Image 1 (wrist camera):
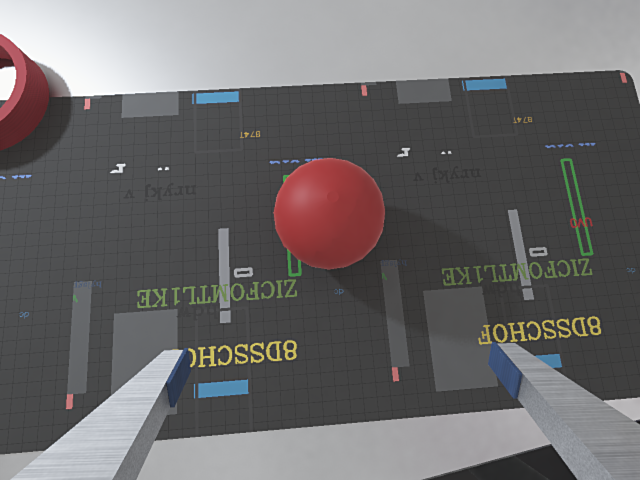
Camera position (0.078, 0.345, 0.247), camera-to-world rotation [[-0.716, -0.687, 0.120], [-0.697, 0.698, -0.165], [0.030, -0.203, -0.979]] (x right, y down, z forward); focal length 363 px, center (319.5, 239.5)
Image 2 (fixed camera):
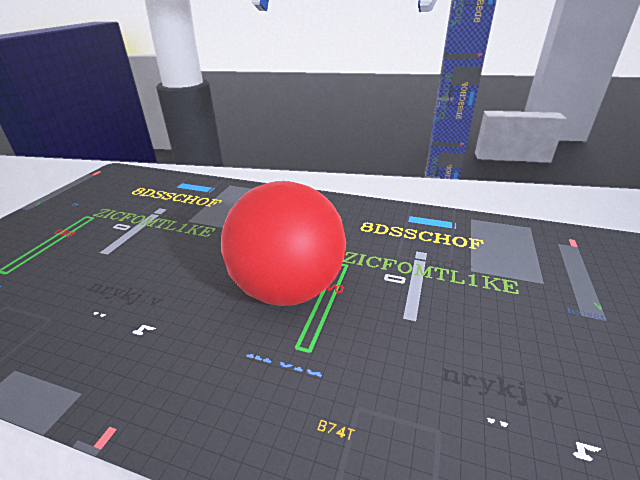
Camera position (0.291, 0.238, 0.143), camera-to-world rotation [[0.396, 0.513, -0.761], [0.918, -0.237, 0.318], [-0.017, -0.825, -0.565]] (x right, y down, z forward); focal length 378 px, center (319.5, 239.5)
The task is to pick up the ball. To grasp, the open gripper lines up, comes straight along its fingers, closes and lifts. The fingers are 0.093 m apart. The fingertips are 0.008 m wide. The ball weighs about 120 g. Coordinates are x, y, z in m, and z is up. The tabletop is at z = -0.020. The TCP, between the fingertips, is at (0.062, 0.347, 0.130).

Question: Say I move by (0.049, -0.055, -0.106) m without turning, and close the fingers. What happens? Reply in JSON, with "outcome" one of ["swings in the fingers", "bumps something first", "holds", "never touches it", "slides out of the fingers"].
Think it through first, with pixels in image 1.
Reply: Open fingertips: (257, 217) and (403, 216)
Their height above the table: 0.044 m
Way in: clear.
The fingers overlap it by 0.027 m from their tips.
Width at the pads: 0.069 m
Once gripped, the pads press on it about 15° from head-on.
Weight: about 120 g
Center of mass: (329, 214)
The pads can hold that.
Answer: {"outcome": "holds"}

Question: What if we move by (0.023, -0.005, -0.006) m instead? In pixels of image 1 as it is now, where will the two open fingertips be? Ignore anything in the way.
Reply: (160, 295) and (437, 290)

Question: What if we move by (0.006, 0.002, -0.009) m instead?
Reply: (182, 345) and (459, 339)

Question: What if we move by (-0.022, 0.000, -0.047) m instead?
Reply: (260, 383) and (476, 378)

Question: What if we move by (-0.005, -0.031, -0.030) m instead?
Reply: (280, 301) and (510, 298)

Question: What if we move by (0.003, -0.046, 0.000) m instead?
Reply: (290, 246) and (567, 243)

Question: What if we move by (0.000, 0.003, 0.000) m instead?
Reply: (181, 367) and (482, 361)

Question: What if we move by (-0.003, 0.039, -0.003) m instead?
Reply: (101, 465) and (413, 456)
